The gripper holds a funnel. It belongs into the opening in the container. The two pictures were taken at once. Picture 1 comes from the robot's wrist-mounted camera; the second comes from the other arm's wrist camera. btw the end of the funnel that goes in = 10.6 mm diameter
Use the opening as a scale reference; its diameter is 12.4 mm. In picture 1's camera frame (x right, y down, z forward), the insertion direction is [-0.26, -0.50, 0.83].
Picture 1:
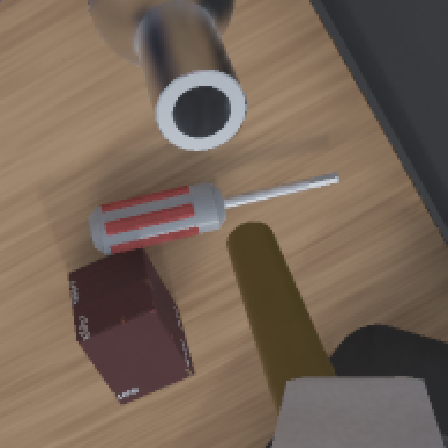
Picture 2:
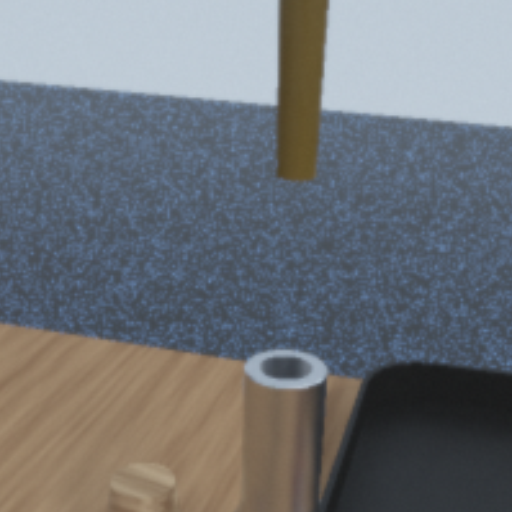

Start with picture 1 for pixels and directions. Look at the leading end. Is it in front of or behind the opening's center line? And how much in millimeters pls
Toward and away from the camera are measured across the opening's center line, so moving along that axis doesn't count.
0 mm
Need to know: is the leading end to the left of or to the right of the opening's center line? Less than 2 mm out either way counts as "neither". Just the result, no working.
neither
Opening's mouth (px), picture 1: (201, 112)
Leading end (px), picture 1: (250, 241)
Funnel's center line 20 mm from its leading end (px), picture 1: (277, 316)
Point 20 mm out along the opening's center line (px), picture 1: (220, 163)
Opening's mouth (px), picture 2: (285, 367)
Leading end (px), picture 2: (296, 175)
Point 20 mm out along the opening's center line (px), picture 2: (289, 287)
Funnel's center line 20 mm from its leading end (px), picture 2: (300, 79)
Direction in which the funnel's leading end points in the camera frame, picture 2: [-0.03, 0.90, 0.43]
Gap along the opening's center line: 45 mm
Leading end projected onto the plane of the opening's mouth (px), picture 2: (287, 366)
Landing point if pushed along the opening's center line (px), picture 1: (203, 111)
